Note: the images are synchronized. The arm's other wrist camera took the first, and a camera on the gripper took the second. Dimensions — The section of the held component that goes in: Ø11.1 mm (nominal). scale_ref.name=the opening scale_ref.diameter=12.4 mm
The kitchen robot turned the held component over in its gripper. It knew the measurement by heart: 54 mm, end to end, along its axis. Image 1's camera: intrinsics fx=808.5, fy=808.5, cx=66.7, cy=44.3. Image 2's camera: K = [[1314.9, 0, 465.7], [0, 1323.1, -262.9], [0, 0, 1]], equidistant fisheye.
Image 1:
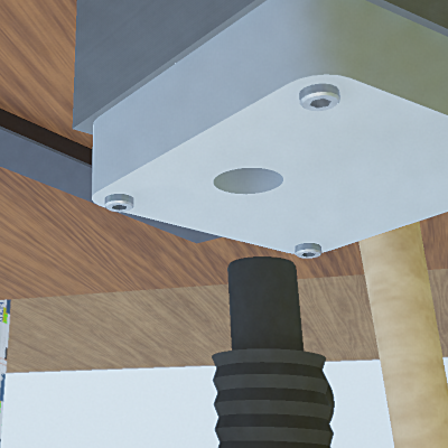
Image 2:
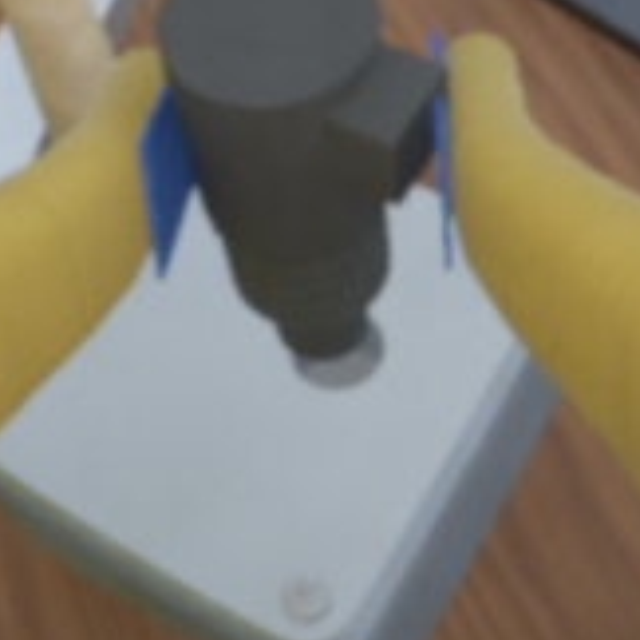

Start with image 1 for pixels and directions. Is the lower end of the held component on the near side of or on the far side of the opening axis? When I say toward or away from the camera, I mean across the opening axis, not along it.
near side
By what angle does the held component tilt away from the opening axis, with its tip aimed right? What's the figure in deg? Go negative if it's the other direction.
1
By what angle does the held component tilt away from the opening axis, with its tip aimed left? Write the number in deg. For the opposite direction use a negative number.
-1
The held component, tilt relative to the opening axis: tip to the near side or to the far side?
near side
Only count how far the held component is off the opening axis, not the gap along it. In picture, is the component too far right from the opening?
Yes
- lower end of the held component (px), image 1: [261, 264]
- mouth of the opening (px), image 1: [248, 181]
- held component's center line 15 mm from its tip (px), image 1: [268, 361]
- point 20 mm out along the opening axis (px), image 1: [257, 293]
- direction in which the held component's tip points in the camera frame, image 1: [0.05, -0.87, 0.49]
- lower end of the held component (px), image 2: [322, 322]
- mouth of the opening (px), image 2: [336, 346]
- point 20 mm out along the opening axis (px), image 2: [320, 276]
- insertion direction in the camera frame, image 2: [0.01, 0.77, 0.63]
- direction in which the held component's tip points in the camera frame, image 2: [0.01, 0.80, 0.60]
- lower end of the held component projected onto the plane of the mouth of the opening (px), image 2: [335, 376]
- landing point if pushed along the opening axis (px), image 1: [253, 172]
